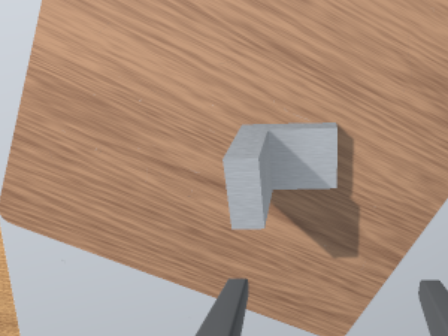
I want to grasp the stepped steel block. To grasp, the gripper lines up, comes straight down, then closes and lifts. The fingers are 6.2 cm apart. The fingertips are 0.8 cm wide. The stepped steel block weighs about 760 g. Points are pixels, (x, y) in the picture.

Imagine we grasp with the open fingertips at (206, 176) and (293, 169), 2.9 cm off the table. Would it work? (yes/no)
yes
